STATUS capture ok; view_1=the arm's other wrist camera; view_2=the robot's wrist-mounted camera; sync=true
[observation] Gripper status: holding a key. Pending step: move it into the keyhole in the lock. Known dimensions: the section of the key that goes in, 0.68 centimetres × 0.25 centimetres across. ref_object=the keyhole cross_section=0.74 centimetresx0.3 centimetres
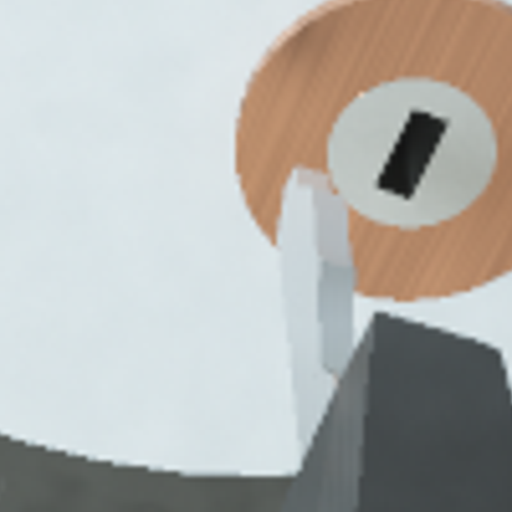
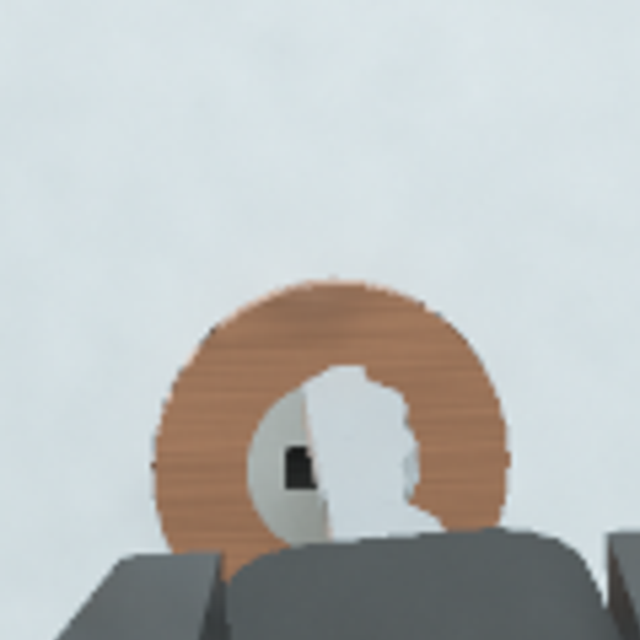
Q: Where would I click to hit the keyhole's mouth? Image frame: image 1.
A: (411, 154)

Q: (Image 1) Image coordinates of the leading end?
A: (306, 181)

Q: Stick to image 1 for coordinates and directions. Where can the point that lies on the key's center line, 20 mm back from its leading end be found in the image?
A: (328, 352)

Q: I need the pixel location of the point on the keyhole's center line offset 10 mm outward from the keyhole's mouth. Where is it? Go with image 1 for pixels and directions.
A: (418, 226)

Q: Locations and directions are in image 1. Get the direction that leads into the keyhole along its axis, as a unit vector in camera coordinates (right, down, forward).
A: [-0.04, -0.68, 0.73]

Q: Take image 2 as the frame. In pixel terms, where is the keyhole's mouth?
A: (332, 466)

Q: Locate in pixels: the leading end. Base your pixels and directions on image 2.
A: (347, 383)

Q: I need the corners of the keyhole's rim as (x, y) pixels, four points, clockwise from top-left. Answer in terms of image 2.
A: (283, 447), (381, 443), (382, 485), (283, 489)

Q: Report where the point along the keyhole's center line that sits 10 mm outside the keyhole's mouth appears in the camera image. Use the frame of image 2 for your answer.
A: (346, 513)

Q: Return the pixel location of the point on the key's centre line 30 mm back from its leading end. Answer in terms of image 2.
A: (398, 572)

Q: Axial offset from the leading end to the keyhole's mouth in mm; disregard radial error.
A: 9.5 mm

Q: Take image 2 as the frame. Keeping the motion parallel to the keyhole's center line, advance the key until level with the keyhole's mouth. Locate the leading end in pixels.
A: (334, 346)

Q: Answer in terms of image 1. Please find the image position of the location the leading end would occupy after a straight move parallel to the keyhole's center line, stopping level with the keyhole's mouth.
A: (305, 113)

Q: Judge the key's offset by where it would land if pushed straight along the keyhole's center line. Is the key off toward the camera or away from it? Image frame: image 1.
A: toward

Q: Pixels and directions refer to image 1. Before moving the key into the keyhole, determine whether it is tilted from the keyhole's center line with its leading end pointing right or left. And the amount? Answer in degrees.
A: Left, 3.4 degrees

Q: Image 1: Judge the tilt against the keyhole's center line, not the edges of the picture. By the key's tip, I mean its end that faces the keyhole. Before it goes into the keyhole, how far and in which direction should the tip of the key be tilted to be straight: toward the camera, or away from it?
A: 1.7° away from the camera

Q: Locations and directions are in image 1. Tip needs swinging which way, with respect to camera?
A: Away from the camera.

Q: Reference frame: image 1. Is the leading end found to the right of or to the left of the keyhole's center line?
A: Left

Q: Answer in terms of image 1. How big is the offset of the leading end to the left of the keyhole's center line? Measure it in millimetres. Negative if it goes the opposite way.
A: 7.8
